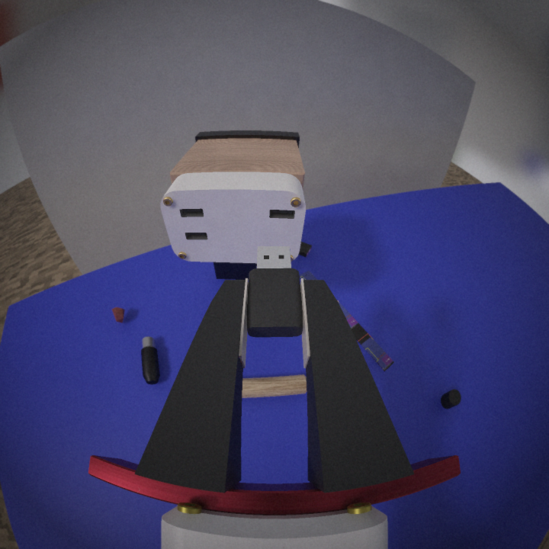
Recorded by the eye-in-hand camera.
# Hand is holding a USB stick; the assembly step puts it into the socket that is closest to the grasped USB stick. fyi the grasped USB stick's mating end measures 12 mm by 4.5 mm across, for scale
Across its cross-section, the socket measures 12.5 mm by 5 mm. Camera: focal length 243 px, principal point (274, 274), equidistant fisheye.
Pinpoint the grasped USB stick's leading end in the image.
(273, 249)
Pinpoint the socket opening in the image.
(282, 214)
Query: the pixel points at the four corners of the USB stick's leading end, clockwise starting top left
(257, 245), (289, 245), (289, 253), (258, 254)
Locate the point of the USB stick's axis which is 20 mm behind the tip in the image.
(274, 294)
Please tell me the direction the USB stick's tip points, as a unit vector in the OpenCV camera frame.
[-0.01, -0.79, 0.61]
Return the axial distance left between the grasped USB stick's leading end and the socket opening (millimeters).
32.0
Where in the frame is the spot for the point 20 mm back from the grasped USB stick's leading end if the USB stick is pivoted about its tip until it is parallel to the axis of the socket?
(273, 291)
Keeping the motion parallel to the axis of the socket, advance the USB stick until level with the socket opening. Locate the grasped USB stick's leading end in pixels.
(273, 205)
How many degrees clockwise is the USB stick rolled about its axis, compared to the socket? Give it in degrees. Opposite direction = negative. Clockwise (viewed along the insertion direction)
-3
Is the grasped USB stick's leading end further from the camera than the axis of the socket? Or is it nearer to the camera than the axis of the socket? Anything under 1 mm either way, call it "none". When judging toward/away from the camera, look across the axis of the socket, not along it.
Nearer
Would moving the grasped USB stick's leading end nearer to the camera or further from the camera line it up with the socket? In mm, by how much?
5.4 mm further
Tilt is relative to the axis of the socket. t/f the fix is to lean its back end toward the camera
true
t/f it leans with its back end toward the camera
false
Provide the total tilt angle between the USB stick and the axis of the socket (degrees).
4
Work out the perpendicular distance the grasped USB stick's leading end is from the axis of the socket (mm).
6.7
